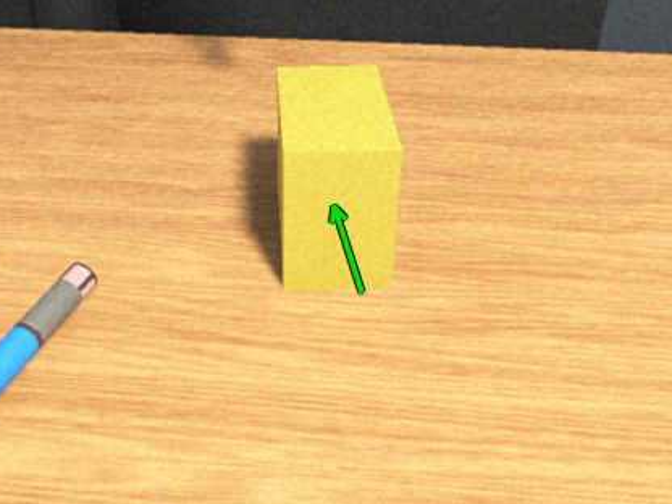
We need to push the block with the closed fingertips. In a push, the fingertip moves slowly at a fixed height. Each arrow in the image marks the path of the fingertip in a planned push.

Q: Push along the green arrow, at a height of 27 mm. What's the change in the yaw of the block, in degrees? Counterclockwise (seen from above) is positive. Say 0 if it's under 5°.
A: 0
